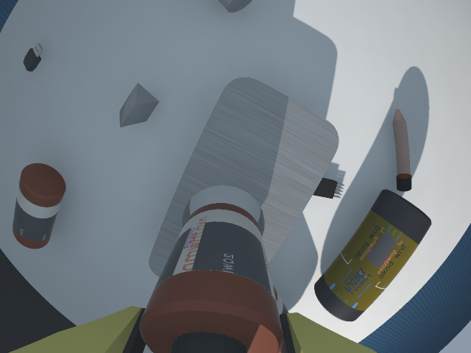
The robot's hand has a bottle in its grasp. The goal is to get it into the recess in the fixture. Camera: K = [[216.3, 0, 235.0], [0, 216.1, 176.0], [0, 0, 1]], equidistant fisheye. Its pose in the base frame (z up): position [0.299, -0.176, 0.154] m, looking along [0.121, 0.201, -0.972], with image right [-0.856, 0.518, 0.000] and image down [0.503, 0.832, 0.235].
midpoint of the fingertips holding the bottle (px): (212, 322)
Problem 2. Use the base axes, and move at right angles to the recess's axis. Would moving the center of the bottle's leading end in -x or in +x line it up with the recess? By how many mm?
-x, 2 mm
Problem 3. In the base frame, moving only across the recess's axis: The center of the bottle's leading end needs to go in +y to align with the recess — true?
no
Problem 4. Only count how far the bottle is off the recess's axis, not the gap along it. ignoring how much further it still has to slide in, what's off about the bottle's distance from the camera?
it's too far
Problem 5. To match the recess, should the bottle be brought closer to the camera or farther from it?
Closer
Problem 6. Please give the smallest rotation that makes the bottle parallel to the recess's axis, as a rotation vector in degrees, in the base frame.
[0, 0, 0]
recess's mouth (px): (223, 225)
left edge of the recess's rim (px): (182, 219)
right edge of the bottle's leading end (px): (257, 241)
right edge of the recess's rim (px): (264, 229)
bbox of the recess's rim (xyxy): [182, 185, 264, 259]
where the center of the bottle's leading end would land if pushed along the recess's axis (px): (222, 229)
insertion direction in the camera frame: [0.00, -0.23, 0.97]
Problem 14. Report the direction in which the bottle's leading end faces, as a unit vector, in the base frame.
[0.00, 0.00, -1.00]
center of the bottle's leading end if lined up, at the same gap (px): (222, 234)
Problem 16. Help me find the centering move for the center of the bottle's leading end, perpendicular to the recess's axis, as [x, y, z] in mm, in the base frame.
[-1.6, -2.2, 0.0]
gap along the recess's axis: 12 mm
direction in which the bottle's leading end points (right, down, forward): [0.00, -0.24, 0.97]
